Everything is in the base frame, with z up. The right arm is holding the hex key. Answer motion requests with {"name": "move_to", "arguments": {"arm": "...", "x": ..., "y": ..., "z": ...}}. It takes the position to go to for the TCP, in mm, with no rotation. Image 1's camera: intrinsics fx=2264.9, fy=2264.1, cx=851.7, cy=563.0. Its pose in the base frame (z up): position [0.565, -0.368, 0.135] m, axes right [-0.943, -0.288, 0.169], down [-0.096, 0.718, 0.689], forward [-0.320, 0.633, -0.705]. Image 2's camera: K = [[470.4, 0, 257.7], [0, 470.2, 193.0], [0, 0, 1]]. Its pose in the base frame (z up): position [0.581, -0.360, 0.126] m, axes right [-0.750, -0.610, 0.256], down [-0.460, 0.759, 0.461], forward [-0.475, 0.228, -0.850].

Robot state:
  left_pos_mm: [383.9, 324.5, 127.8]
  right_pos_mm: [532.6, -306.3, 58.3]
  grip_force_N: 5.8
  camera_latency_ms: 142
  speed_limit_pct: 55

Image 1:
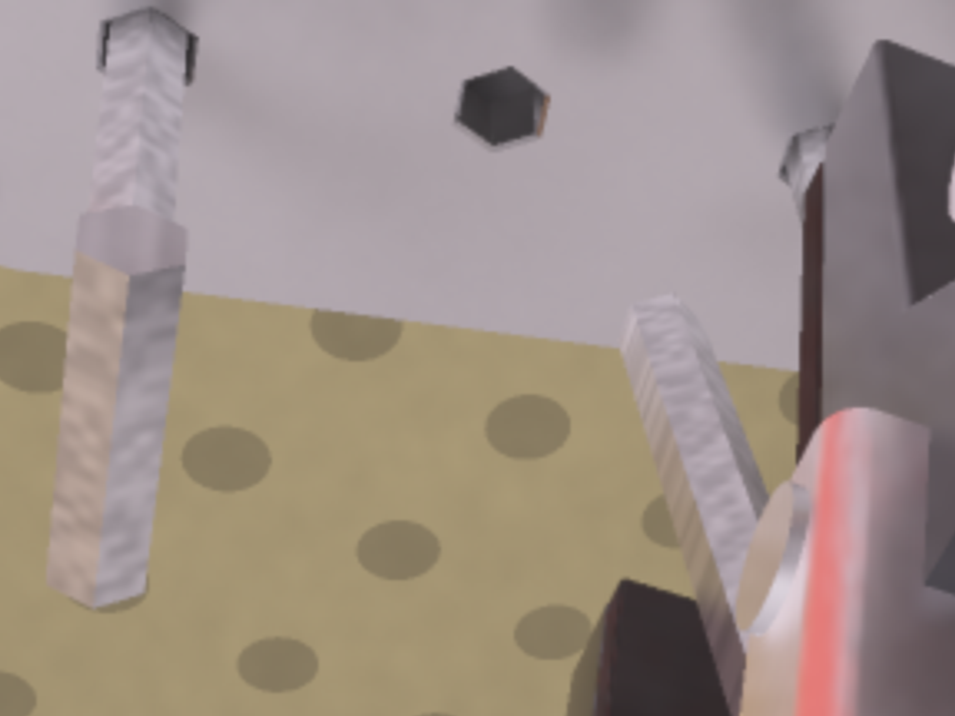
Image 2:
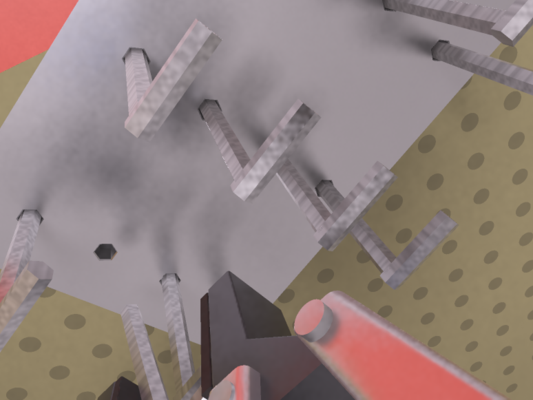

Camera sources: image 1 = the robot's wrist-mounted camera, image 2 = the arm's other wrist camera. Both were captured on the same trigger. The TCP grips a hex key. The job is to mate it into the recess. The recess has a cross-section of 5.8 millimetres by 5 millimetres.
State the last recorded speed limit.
55%
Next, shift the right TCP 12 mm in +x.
{"name": "move_to", "arguments": {"arm": "right", "x": 544.6, "y": -306.3, "z": 58.3}}
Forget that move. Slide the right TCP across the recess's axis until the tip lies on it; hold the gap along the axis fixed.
{"name": "move_to", "arguments": {"arm": "right", "x": 541.3, "y": -308.5, "z": 58.3}}
